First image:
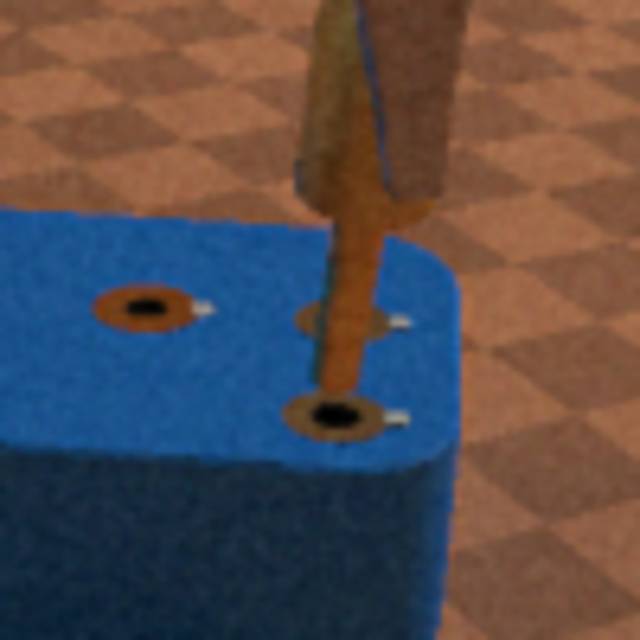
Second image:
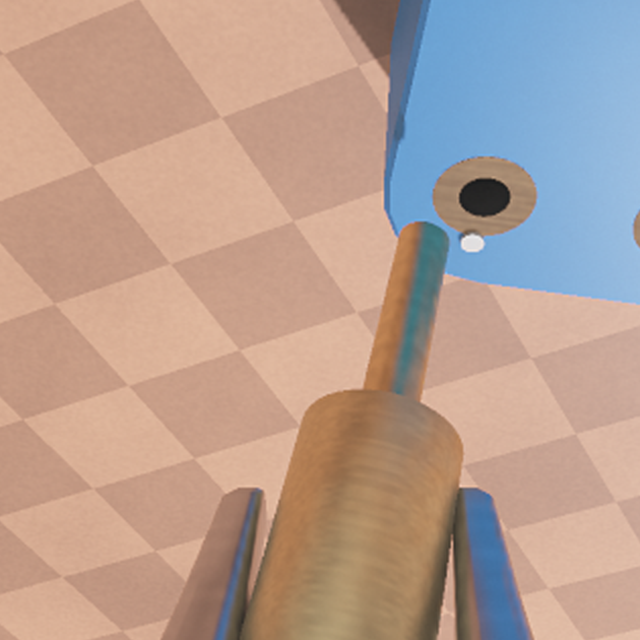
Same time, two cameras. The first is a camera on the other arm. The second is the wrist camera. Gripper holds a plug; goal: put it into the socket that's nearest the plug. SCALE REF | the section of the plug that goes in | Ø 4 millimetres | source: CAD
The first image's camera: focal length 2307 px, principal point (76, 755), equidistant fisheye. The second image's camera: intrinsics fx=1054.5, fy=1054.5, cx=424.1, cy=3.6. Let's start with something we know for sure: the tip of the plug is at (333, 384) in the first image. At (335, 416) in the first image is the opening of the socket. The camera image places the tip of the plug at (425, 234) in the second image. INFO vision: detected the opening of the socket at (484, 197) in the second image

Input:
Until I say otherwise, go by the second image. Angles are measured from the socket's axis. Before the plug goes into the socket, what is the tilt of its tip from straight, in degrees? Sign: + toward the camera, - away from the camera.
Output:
+3°
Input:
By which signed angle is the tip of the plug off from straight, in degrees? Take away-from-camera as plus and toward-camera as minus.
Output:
-3°
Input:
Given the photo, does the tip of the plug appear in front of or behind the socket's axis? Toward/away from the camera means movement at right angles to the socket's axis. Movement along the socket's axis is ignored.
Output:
In front
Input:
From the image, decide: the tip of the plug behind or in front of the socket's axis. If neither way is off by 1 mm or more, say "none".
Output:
In front
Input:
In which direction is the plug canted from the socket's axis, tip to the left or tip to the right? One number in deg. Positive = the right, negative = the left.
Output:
9
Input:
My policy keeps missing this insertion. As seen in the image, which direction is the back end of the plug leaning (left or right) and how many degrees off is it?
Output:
Left, 9 degrees
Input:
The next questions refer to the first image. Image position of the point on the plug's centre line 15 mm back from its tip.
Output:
(359, 224)
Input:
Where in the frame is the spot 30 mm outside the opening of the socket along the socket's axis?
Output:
(357, 70)
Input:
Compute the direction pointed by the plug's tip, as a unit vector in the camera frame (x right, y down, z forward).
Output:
[-0.06, 0.69, 0.72]
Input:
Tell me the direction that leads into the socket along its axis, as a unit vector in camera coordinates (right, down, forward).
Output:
[0.00, 0.79, 0.61]
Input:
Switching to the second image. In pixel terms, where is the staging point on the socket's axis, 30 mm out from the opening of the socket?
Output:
(508, 542)
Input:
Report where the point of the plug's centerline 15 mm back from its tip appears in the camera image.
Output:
(390, 400)
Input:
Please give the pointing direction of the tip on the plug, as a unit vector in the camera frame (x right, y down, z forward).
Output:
[0.16, -0.56, 0.81]
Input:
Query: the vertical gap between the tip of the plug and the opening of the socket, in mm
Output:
5.7 mm
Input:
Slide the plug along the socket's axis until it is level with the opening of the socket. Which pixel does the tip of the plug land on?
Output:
(425, 185)
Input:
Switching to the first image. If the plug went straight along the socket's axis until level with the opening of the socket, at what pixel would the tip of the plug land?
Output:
(329, 447)
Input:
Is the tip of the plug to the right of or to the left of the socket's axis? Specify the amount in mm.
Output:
Left, 0.4 mm
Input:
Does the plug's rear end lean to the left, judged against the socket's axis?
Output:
No
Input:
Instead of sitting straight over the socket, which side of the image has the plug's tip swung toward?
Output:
Left
